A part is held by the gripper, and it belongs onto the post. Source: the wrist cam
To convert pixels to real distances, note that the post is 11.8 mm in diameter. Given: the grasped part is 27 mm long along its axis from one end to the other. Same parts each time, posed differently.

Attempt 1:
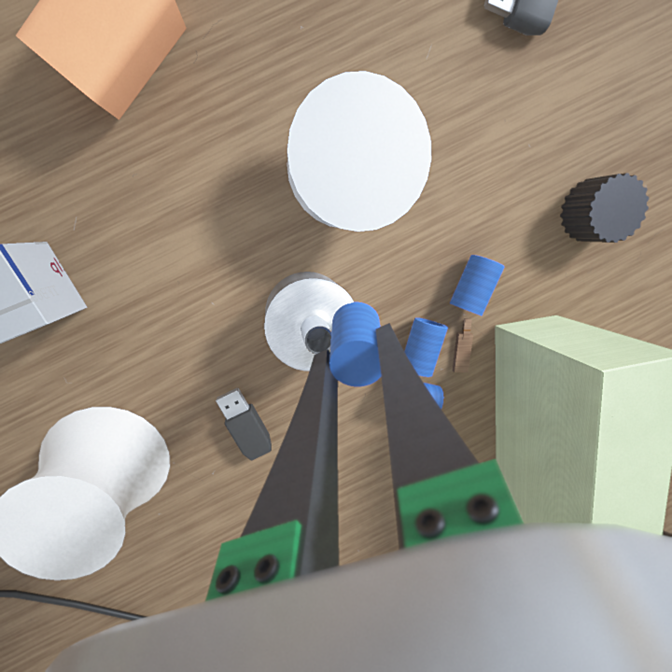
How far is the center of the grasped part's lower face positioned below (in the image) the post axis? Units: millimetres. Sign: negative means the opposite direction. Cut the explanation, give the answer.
-8
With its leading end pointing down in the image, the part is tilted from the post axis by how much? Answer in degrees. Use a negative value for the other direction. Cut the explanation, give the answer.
-15
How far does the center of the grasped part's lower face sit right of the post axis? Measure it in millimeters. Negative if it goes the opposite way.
+13
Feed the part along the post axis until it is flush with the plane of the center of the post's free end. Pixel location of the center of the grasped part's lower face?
(352, 319)

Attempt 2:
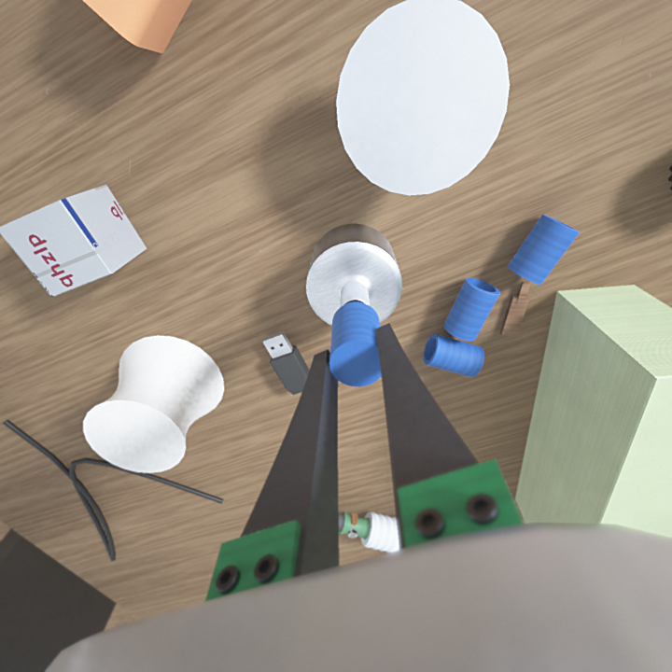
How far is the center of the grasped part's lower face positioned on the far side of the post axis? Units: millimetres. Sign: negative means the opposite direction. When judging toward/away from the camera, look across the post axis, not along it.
0
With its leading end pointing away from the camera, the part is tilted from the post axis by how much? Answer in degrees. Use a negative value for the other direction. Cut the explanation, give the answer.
0
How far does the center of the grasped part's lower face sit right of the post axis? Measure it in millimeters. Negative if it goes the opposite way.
0
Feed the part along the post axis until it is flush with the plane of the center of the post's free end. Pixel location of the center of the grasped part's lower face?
(355, 312)

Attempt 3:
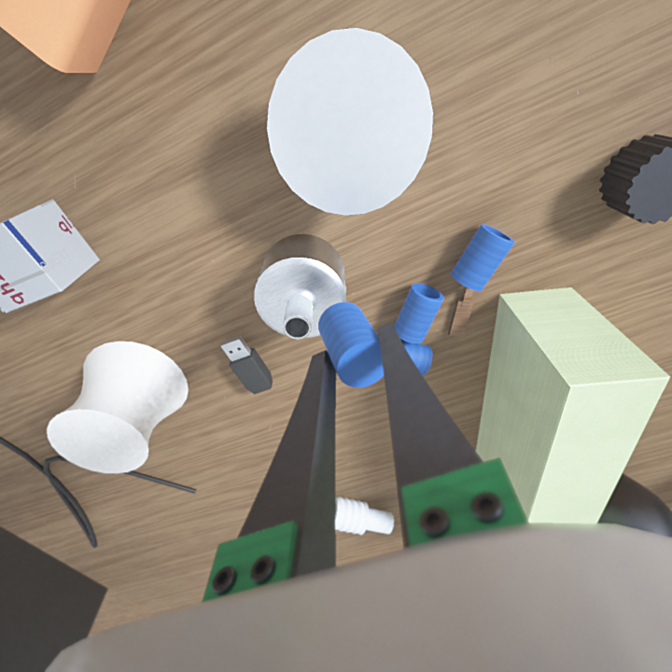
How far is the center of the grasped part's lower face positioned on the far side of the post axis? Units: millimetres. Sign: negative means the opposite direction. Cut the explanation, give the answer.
-11
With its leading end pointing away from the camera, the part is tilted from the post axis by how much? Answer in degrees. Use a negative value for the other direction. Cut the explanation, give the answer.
+3
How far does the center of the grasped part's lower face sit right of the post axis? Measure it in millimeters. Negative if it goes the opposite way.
+17
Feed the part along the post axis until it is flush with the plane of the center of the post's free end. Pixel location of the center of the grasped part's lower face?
(340, 306)
